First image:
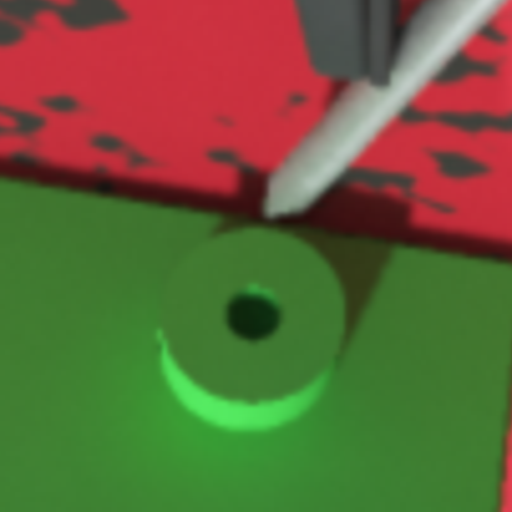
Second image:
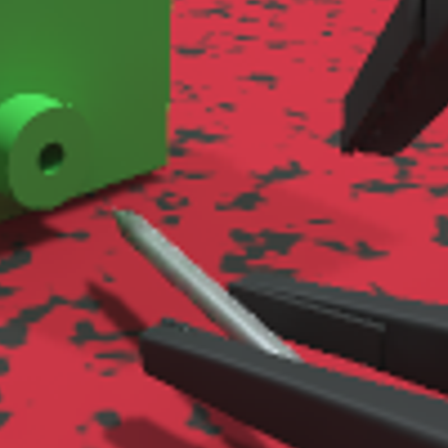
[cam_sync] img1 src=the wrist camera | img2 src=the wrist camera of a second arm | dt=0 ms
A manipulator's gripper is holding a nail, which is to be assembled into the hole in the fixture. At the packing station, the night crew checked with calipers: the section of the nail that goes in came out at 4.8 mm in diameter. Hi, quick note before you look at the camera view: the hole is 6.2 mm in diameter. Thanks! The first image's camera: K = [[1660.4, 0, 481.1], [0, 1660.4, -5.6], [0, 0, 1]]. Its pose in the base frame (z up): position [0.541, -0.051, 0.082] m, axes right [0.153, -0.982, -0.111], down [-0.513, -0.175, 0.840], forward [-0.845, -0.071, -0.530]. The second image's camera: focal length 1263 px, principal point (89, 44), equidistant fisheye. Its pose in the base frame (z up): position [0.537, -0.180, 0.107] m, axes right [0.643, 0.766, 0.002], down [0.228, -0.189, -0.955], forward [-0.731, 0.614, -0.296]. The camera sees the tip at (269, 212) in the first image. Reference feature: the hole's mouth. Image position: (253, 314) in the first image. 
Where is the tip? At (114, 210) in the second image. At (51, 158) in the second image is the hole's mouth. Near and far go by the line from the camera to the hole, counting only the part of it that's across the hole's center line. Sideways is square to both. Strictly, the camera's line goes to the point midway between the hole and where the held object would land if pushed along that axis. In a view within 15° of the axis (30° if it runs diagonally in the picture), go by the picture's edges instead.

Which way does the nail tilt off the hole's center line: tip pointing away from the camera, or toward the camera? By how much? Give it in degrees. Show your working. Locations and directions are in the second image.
Tip at (114, 210)
30 mm back along its center line: (194, 284)
If it were straight, that would be at (236, 269)
The difference has a component of 25.9 px toward the camera
At about 3.82 px/mm, that's 25.9 / 3.82 = 6.8 mm
Its tail end leans asin(6.8 / 30) = 13° that way, so its tip points away from the camera
Final answer: Away, 13°
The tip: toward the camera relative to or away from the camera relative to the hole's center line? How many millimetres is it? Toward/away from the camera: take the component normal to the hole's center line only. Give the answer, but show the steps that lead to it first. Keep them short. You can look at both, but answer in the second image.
The second image: tip at (114, 210), hole at (51, 158)
The first image: tip at (269, 212), hole at (253, 314)
Let g be the gap along the axis, d the offset away from the second image's camera, and s the offset downward in the second image
s ≈ 3.7 mm
In the second image it looks 14.0 mm out along the axis: 0.69 g + 0.73 d - 0.01 s = 14.0
In the first image it looks 0.5 mm across the axis (right is positive): -0.78 d + 0.63 s = 0.5
Solving: g = 17.9 mm, d = 2.3 mm
Final answer: Away, 2.3 mm
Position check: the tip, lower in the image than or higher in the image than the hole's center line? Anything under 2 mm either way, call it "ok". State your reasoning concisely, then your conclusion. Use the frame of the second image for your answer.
Tip at (114, 210), hole at (51, 158)
Gap along the axis ≈ 18.0 mm
Pushed straight in, it lands at (51, 179)
Its miss has a component of 19.6 px down in the image
Scale that way ≈ 5.36 px/mm
Offset = 19.6 / 5.36 = 3.7 mm
Final answer: Lower
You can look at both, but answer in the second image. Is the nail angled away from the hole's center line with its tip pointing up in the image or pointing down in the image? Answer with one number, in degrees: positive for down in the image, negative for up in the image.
-9
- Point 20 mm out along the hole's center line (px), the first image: (261, 243)
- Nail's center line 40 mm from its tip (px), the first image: (423, 45)
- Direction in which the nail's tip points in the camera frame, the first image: [-0.42, 0.45, 0.79]
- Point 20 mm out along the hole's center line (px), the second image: (122, 191)
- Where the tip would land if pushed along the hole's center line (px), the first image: (261, 277)
